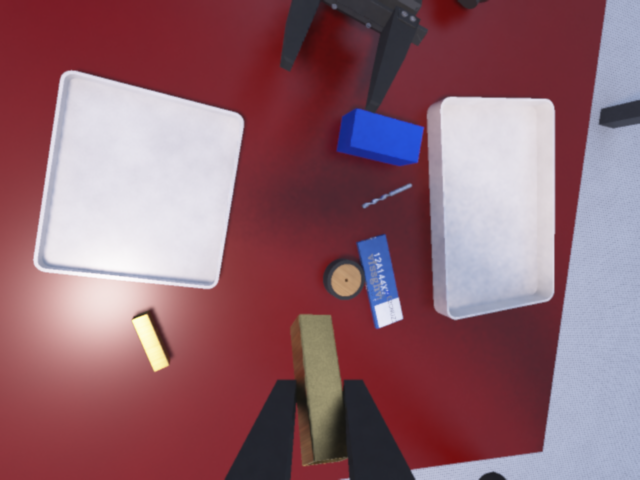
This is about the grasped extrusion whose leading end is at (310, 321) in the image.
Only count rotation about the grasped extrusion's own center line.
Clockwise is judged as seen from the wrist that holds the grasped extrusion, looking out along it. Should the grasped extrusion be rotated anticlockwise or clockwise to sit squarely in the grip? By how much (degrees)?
18.3° anticlockwise

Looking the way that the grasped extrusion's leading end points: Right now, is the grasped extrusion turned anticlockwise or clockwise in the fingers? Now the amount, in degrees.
18.3° clockwise

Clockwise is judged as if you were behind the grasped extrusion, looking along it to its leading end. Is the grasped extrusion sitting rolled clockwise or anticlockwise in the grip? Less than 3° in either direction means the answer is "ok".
clockwise
